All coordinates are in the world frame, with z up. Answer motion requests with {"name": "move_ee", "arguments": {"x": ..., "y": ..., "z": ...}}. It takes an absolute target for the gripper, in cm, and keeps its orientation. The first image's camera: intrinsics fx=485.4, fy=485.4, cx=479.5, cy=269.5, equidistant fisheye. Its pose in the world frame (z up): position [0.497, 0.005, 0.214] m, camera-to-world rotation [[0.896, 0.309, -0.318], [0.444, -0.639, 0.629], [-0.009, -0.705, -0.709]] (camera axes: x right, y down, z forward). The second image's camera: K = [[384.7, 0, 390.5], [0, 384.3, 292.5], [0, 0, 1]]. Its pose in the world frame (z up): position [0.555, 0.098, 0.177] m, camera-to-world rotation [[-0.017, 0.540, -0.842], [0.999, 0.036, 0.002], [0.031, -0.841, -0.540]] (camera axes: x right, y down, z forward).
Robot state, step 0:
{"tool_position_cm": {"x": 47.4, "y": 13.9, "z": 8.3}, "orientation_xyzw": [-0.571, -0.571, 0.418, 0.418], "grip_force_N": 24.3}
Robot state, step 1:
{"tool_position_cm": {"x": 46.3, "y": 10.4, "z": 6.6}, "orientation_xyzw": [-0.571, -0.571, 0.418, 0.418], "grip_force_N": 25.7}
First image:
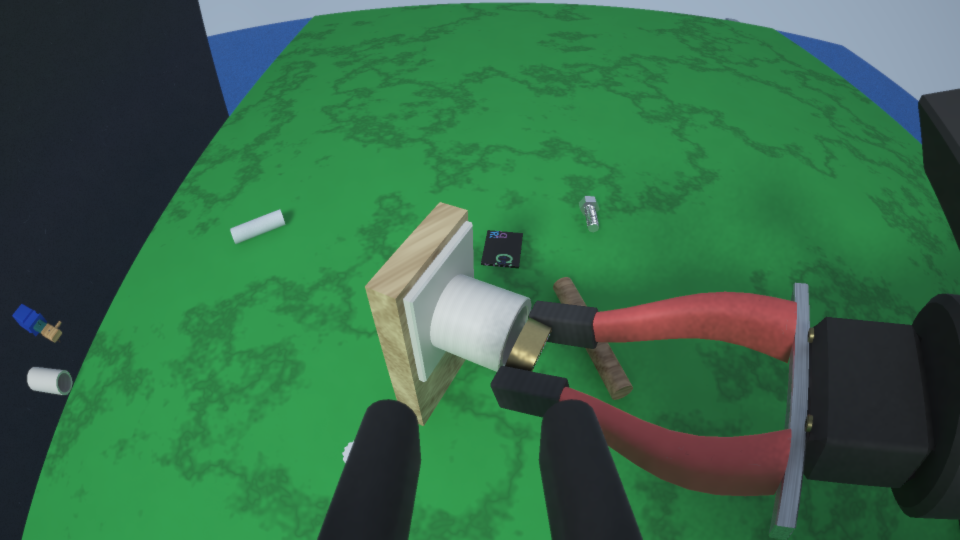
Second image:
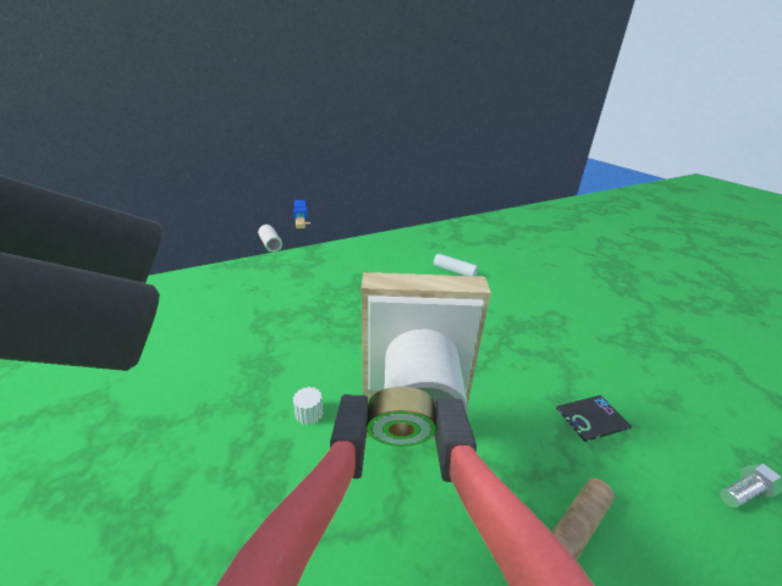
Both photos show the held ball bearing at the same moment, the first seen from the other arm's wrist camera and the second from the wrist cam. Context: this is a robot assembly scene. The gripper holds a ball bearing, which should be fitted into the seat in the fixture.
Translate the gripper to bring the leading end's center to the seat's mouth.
{"name": "move_ee", "arguments": {"x": 45.9, "y": 11.3, "z": 5.9}}
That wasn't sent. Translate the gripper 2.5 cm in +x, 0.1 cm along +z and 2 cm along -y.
{"name": "move_ee", "arguments": {"x": 48.8, "y": 8.4, "z": 6.7}}
